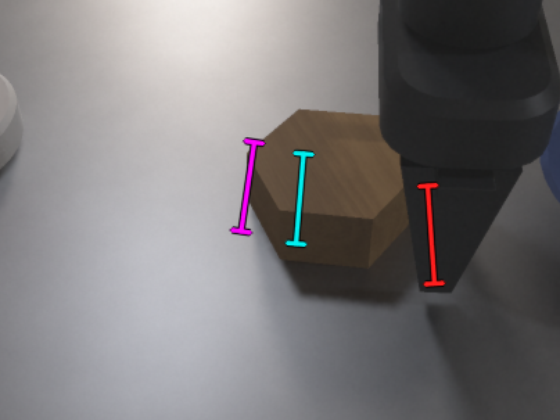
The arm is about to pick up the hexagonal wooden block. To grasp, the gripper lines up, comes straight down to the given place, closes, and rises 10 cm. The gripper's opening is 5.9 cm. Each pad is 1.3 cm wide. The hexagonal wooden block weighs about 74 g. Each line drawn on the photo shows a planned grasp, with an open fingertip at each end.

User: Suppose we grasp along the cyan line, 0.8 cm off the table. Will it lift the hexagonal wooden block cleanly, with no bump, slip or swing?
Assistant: No
